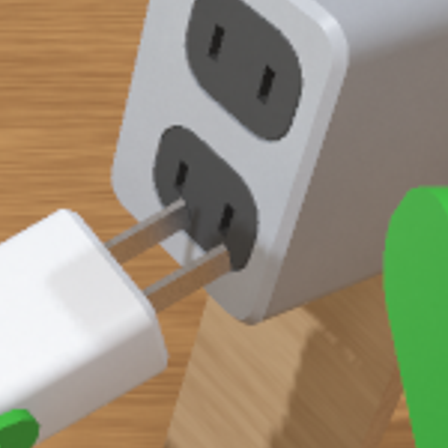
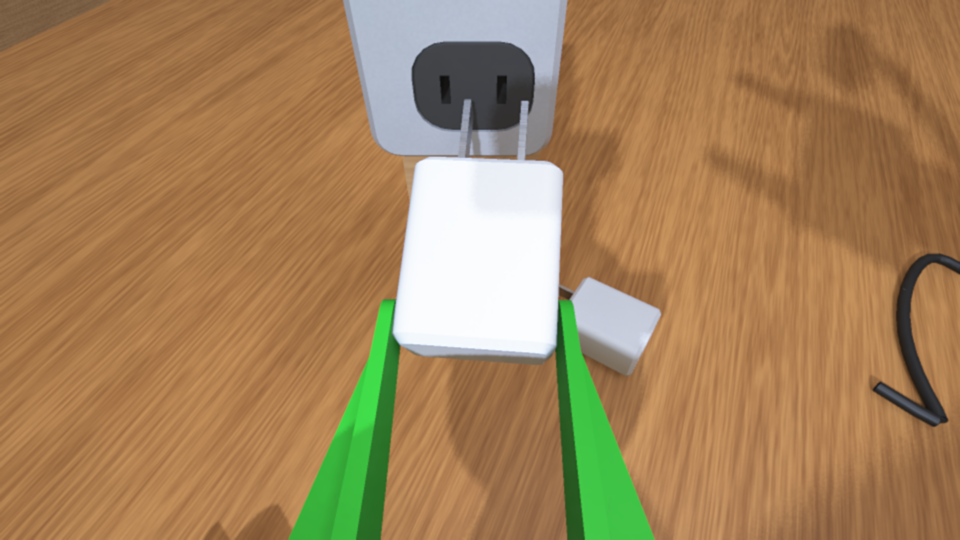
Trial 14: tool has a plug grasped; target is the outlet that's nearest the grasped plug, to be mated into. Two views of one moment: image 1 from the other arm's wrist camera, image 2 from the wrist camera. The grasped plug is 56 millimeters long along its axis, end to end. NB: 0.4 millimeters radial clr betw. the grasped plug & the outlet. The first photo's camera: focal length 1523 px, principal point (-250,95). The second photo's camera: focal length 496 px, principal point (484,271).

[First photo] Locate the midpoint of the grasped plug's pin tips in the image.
(208,232)
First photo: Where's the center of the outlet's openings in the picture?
(203,198)
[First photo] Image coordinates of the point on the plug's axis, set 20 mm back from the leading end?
(112,288)
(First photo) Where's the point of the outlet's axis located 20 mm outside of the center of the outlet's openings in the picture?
(113,230)
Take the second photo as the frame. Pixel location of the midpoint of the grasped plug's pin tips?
(496,107)
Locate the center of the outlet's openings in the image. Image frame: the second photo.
(473,90)
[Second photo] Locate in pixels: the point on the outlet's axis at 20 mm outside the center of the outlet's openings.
(470,143)
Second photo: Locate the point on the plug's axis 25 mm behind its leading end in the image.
(488,208)
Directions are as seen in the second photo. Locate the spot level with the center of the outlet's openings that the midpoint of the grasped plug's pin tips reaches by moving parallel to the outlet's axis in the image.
(496,101)
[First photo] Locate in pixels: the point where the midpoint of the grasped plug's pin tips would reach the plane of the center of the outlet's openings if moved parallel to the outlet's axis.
(218,228)
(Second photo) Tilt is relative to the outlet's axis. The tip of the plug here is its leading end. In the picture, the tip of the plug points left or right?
right
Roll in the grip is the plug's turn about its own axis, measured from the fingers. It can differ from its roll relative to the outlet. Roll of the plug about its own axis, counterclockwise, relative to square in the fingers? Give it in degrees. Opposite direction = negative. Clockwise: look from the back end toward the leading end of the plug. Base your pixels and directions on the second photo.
3
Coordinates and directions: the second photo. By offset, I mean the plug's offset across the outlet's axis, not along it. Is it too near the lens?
No
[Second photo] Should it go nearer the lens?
Yes
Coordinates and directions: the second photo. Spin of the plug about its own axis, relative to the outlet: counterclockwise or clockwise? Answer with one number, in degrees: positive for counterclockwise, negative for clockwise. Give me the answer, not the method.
2
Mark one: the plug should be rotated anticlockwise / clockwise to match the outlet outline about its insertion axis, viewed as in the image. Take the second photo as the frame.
clockwise
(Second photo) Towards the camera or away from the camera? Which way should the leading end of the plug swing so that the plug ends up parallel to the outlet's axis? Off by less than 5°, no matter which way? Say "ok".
away
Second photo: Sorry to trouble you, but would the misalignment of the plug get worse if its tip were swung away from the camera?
No
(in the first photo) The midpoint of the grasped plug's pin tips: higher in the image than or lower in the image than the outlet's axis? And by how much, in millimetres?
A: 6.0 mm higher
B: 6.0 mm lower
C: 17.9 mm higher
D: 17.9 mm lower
B
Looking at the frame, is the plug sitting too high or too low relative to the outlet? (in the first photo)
Too low
